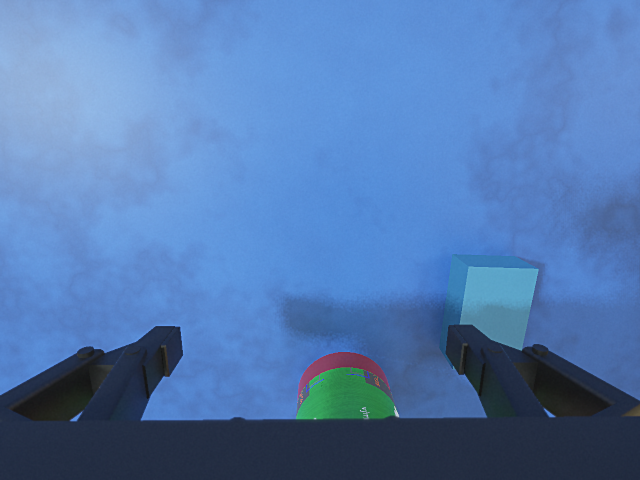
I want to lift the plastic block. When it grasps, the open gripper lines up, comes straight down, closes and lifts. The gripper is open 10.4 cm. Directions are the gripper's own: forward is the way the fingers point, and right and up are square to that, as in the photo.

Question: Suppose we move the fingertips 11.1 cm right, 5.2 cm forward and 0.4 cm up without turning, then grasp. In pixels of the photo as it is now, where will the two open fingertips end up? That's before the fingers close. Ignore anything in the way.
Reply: (424, 281) and (615, 280)

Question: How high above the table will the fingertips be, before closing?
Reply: 0.5 cm

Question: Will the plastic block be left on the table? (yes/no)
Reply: no

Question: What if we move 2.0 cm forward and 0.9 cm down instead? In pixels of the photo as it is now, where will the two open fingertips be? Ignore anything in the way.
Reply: (200, 334) and (428, 333)
